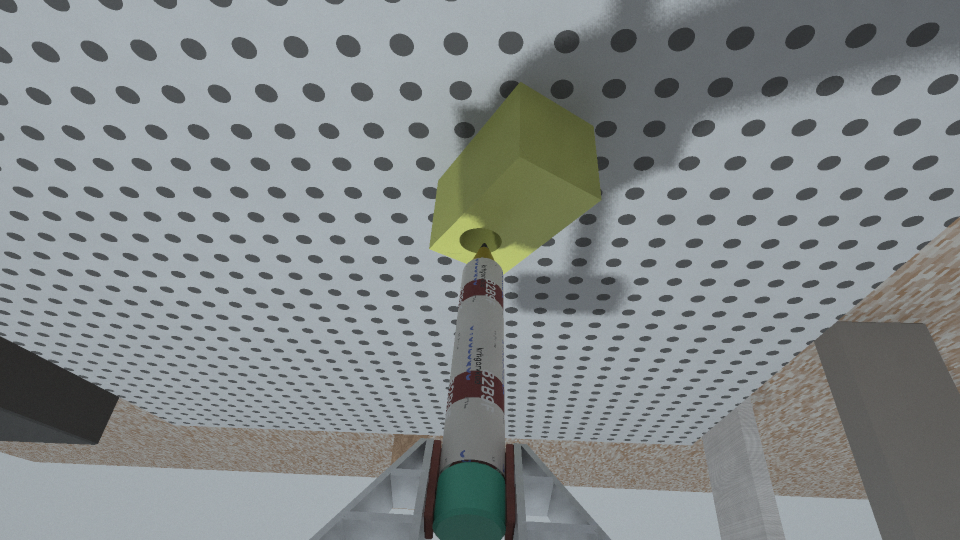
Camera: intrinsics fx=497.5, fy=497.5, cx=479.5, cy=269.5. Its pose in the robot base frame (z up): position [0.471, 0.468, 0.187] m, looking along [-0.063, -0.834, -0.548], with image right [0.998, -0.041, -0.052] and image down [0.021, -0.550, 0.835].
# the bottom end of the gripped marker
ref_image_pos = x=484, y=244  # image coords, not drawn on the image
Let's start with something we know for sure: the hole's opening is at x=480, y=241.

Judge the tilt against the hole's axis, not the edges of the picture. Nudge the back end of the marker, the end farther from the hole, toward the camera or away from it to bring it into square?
Away from it
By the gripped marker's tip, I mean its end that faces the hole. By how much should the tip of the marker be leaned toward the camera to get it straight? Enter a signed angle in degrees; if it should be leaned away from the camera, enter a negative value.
24°
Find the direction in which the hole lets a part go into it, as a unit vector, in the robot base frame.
[0.00, 0.00, -1.00]
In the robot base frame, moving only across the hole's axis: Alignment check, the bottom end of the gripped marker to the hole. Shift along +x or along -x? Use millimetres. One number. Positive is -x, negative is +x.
1.8
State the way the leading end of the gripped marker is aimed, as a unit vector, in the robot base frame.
[-0.03, -0.41, -0.91]
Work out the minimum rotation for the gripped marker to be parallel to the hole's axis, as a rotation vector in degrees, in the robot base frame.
[24, -2, 0]
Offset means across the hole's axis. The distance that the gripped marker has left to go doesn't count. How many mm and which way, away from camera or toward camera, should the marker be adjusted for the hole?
1.7 mm toward the camera.
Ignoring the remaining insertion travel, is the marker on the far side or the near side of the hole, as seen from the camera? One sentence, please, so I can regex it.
It is on the far side.
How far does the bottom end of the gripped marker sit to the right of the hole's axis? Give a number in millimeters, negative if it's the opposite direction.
2.0
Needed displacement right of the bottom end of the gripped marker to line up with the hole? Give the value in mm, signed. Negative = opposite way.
-2.0
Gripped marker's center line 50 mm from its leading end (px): x=481, y=307
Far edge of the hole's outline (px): x=479, y=253
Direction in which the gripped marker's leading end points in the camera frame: [0.03, -0.54, 0.84]
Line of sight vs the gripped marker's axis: 30°
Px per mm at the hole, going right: 2.1
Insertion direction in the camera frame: [0.05, -0.84, 0.55]
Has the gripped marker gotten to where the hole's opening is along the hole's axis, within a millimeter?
Yes
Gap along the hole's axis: 0.5 mm
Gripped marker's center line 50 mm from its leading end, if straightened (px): x=478, y=339
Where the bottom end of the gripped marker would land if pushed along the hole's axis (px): x=484, y=243
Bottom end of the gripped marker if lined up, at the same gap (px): x=480, y=242
